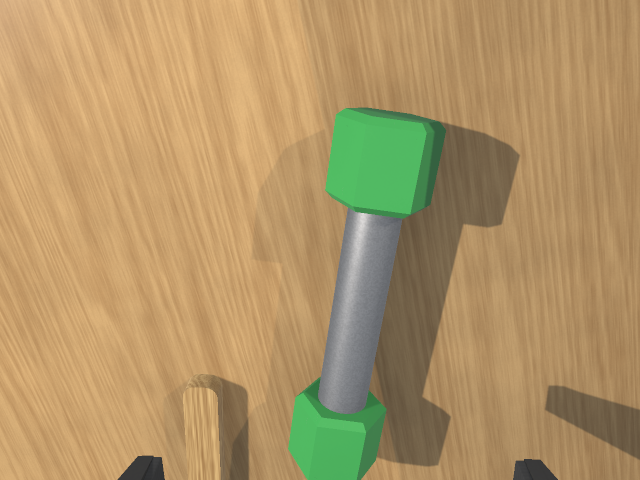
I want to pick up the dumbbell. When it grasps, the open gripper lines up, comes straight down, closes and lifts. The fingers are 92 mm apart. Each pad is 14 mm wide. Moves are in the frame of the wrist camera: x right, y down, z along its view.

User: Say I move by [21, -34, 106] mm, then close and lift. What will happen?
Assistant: It's held firmly, and lifts cleanly.
